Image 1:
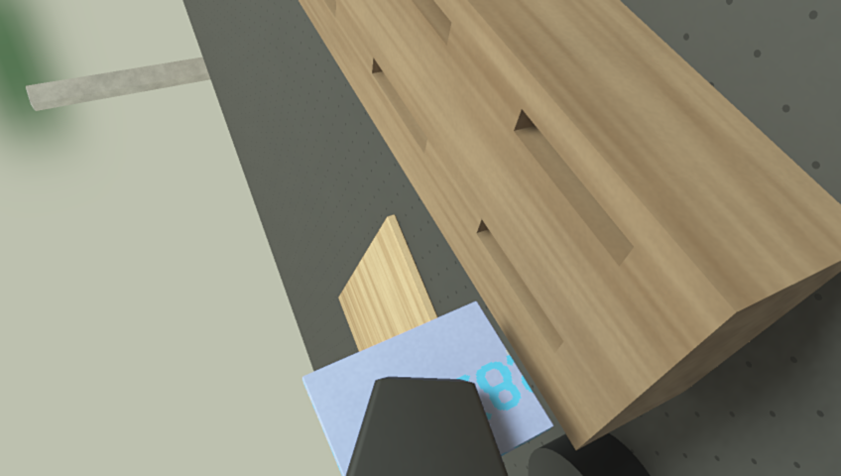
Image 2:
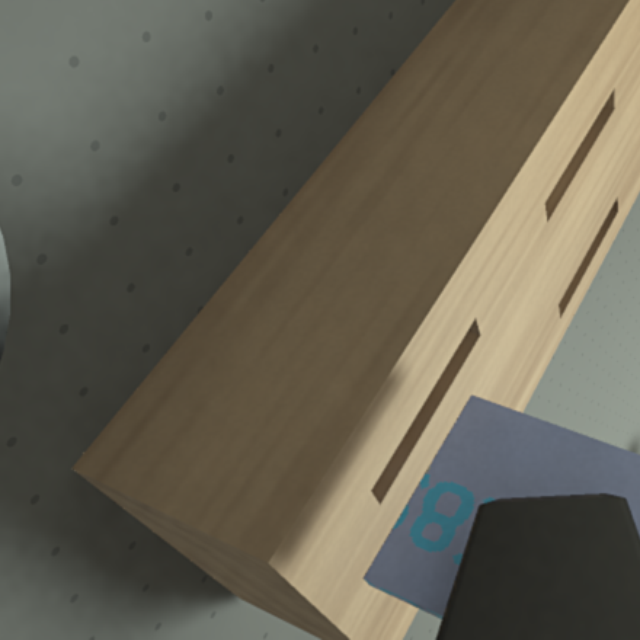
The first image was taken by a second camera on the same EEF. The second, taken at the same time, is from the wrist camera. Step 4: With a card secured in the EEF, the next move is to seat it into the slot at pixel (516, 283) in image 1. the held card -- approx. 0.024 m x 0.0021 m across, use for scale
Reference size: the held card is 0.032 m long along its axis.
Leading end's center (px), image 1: (512, 361)
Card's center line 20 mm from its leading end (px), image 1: (404, 414)
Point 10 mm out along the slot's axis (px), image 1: (467, 302)
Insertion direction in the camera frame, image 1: [0.88, -0.29, 0.38]
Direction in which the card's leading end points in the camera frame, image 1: [0.88, -0.34, 0.33]
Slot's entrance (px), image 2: (430, 407)
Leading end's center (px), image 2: (422, 484)
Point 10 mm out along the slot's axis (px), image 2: (499, 434)
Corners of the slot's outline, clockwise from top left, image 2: (475, 317), (480, 335), (380, 505), (370, 490)
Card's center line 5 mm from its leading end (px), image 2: (459, 499)
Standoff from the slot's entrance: 6.2 mm
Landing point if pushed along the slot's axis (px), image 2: (375, 464)
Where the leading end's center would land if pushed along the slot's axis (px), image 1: (542, 348)
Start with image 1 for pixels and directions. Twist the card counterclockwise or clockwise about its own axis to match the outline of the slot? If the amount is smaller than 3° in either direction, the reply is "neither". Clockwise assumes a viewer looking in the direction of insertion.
neither
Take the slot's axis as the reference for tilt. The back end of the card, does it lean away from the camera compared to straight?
Yes
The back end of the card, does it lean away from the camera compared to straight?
Yes
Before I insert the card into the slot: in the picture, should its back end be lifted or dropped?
Lifted
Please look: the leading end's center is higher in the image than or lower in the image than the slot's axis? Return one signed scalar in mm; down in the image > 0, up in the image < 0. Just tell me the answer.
+11.8
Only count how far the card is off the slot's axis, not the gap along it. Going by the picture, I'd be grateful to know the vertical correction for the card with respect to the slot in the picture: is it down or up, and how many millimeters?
Up, 11.8 mm
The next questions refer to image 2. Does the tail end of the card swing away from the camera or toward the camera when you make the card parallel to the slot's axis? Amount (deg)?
4.0° away
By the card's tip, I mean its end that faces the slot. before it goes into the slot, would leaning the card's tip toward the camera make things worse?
no
